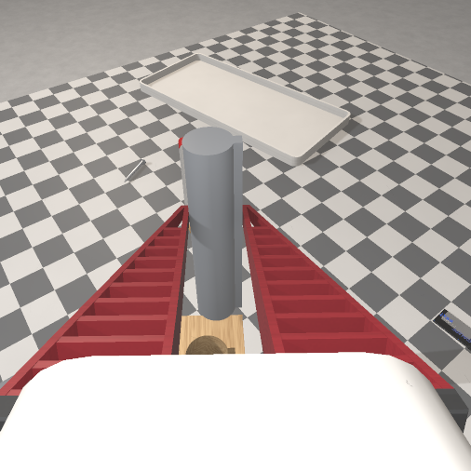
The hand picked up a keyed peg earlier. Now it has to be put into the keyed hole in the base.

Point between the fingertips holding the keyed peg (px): [215, 209]
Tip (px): [216, 304]
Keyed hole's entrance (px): [207, 355]
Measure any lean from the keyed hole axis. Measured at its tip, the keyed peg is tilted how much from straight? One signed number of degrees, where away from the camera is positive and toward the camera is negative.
-3°
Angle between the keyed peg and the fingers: 71°
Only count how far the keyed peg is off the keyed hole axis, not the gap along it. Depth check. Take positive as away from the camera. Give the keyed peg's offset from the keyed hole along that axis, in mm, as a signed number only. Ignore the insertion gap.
+19.6
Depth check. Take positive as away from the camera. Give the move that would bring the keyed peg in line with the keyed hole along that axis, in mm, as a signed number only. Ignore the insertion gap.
-19.6
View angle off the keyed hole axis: 27°
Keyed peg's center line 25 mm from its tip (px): [214, 273]
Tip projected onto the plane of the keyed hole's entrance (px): [216, 321]
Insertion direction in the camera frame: [0.01, 0.75, 0.66]
